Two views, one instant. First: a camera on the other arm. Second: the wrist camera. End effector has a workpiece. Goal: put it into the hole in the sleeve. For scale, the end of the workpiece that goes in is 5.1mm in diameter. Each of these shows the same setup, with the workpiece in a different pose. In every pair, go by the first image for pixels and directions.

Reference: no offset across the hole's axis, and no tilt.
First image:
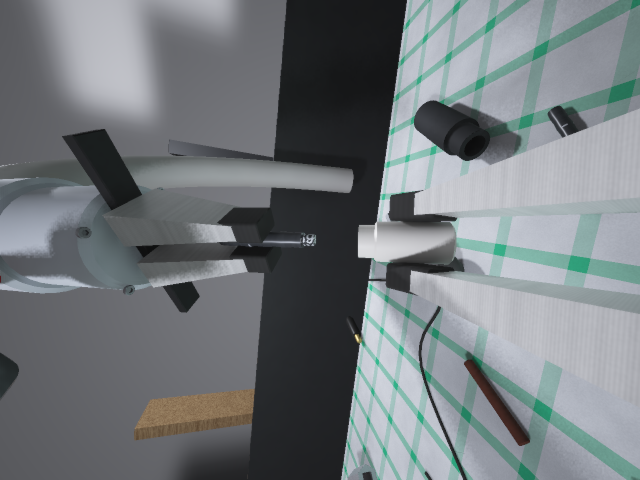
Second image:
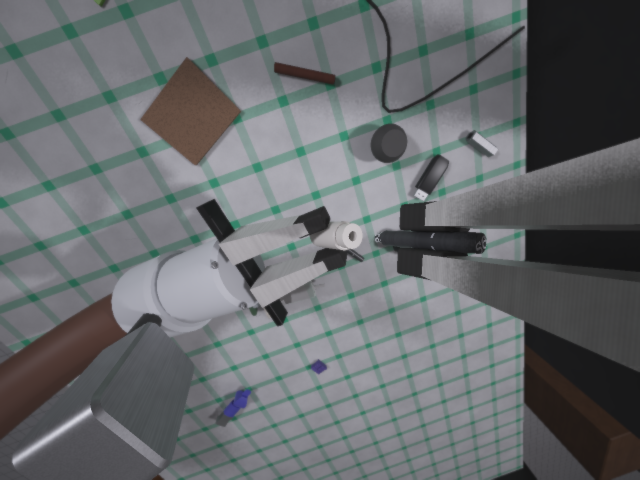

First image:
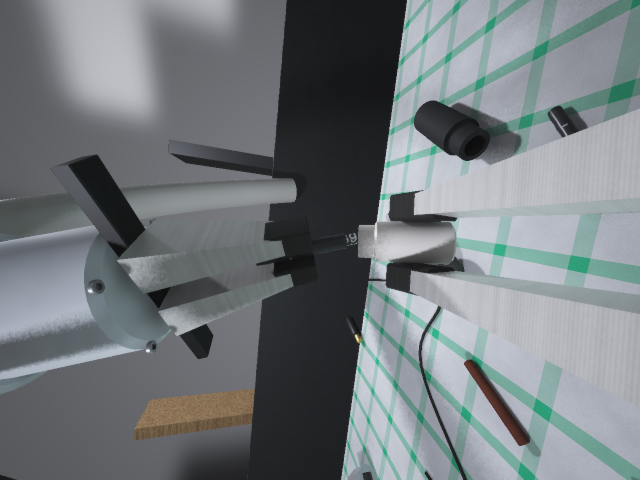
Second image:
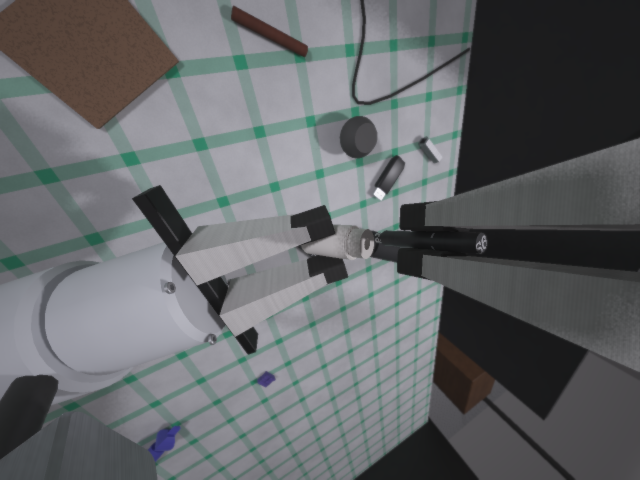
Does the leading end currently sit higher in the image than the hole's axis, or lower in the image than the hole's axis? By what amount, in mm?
1.2 mm higher
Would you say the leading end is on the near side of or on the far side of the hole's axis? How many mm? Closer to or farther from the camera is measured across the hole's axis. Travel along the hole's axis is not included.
7.7 mm to the far side
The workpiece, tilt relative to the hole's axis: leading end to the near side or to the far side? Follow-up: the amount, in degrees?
16° to the far side
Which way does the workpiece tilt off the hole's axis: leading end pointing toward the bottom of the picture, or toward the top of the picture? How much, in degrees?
12° up
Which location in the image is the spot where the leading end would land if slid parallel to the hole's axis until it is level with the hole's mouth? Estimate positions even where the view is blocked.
[360, 238]
